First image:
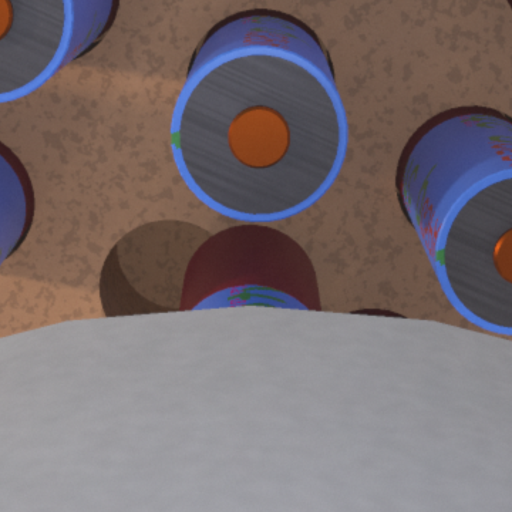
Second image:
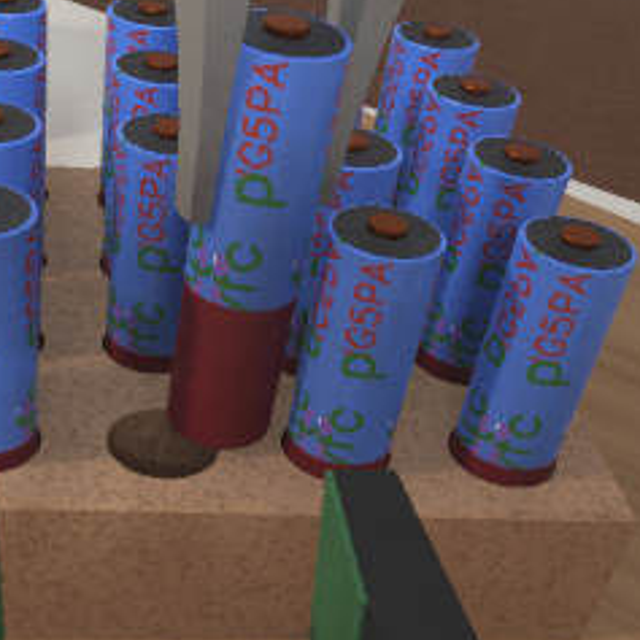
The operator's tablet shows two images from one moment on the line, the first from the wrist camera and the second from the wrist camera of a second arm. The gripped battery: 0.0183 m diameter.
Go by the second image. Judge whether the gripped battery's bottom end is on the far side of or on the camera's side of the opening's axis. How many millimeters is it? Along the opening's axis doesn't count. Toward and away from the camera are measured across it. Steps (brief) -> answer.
The second image: tip at (218, 417), opening at (163, 442)
The first image: tip at (250, 289), opening at (170, 289)
Let g be the gap along the axis, d the offset away from the second image's camera, and s the offset to the right in the second image
s ≈ 8.9 mm
In the second image it looks 5.4 mm out along the axis: 0.8 g + 0.6 d - 0.02 s = 5.4
In the first image it looks -2.7 mm out along the axis: 0.28 g - 0.91 d + 0.3 s = -2.7
Solving: g = 2.1 mm, d = 6.5 mm
So: Far side, 6.5 mm
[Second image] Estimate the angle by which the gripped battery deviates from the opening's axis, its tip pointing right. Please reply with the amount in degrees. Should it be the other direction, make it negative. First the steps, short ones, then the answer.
Tip at (218, 417)
50 mm back along its center line: (266, 140)
If it were straight, that would be at (257, 135)
The difference has a component of 9.9 px right
At about 6.95 px/mm, that's 9.9 / 6.95 = 1.4 mm
Its tail end leans asin(1.4 / 50) = 2° that way, so its tip points left
So: -2
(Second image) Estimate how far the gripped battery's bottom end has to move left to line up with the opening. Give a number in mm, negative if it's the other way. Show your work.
Tip at (218, 417), opening at (163, 442)
Gap along the axis ≈ 2.0 mm
Pushed straight in, it lands at (216, 426)
Its miss has a component of 51.3 px right
Scale that way ≈ 5.75 px/mm
Offset = 51.3 / 5.75 = 8.9 mm
So: 8.9
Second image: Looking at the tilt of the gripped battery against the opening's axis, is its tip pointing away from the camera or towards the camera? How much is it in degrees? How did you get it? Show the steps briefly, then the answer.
If it were straight, the gripped battery would be seen about 54° from end-on
It's seen about 53° from end-on
Its tail end leans 54 - 53 = 1° towards the camera, so its tip points away from the camera
So: Away, 1 degree
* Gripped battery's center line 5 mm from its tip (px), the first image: (250, 300)
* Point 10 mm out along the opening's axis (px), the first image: (165, 310)
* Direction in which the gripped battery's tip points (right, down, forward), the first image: [0.00, -0.34, 0.94]
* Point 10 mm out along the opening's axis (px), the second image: (167, 394)
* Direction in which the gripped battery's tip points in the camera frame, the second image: [-0.13, 0.70, 0.70]
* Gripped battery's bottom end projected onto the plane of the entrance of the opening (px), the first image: (250, 285)
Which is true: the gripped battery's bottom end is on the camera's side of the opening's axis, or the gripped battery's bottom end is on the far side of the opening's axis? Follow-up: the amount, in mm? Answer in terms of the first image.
Camera's side, 2.3 mm
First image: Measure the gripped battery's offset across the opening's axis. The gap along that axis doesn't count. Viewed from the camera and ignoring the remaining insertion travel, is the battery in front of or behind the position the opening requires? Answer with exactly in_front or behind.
in_front
